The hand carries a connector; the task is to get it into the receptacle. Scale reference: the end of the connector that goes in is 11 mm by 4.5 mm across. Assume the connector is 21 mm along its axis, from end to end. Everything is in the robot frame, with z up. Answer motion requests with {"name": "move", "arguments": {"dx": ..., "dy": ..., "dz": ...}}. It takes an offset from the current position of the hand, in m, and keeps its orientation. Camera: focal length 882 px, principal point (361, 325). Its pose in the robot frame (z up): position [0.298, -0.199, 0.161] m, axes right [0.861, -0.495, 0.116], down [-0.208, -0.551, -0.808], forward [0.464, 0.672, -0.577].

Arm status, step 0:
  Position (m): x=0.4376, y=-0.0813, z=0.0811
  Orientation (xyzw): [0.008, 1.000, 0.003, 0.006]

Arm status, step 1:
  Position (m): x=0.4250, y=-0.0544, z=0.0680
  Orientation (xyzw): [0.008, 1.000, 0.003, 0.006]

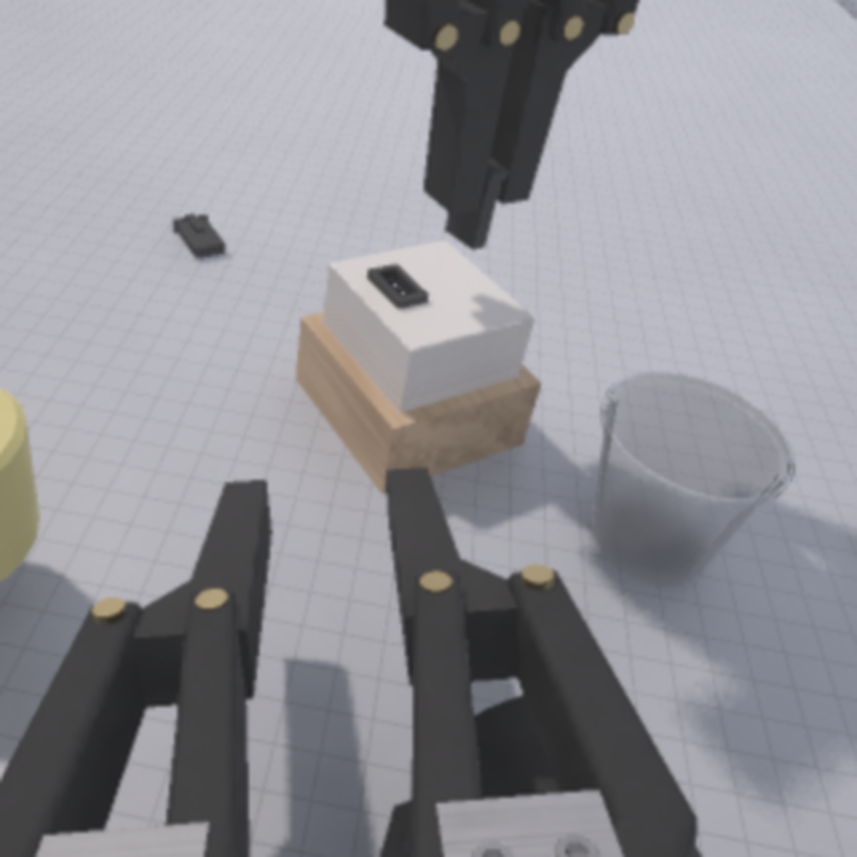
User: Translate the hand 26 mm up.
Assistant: {"name": "move", "arguments": {"dx": 0.0000, "dy": 0.0000, "dz": 0.0260}}

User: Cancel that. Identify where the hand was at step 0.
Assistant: x=0.4376, y=-0.0813, z=0.0811
